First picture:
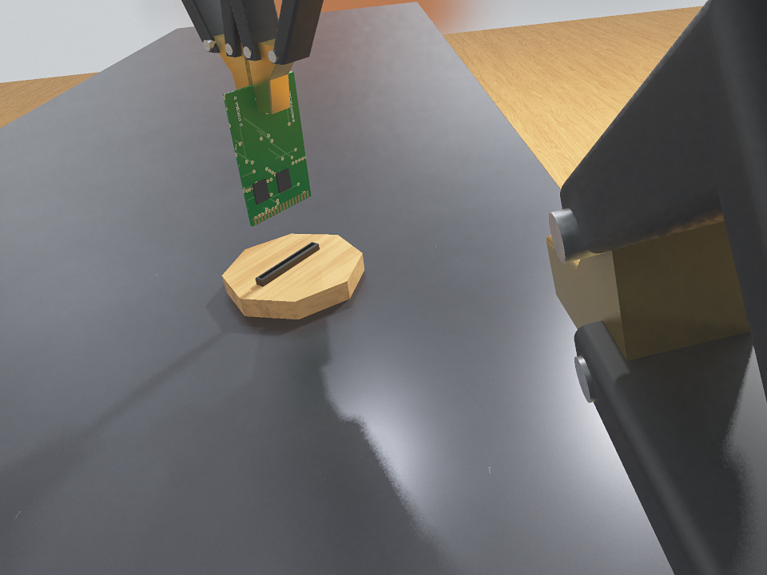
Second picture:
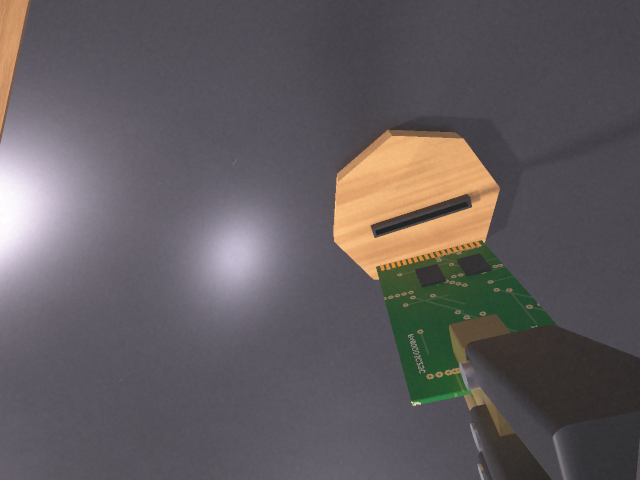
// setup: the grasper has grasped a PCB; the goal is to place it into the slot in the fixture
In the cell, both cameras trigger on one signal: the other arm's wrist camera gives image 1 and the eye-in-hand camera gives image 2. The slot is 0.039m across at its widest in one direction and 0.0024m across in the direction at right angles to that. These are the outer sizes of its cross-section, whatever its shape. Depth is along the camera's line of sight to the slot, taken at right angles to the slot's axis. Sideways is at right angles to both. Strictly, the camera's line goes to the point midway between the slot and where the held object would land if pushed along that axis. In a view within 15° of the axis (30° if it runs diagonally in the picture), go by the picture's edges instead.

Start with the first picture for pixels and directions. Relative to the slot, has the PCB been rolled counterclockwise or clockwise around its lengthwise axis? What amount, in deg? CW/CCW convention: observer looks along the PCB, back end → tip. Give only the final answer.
Clockwise, 4°
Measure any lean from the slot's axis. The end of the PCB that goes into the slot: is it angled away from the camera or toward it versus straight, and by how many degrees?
Away from the camera, 3°
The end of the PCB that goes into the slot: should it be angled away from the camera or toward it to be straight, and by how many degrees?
Toward the camera, 3°
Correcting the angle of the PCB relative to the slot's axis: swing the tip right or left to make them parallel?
Right
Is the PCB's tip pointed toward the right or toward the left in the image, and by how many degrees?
Toward the left, 2°
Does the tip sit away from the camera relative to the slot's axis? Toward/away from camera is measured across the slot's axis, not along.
Yes
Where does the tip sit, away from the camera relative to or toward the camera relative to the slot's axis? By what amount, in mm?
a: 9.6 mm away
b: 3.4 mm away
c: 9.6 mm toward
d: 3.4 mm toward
b
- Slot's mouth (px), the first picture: (288, 259)
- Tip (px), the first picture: (282, 210)
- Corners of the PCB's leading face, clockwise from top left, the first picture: (250, 226), (309, 195), (311, 196), (252, 227)
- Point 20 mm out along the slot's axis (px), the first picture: (280, 224)
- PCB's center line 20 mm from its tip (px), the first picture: (275, 172)
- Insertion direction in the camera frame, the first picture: [0.10, 0.84, 0.53]
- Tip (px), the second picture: (428, 255)
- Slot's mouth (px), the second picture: (421, 218)
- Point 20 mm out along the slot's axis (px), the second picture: (433, 242)
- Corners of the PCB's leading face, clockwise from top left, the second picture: (375, 266), (481, 239), (481, 243), (376, 270)
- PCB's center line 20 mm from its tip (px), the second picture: (444, 284)
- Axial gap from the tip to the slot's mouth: 25.2 mm
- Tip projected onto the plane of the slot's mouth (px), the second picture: (413, 223)
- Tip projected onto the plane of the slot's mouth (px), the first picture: (291, 255)
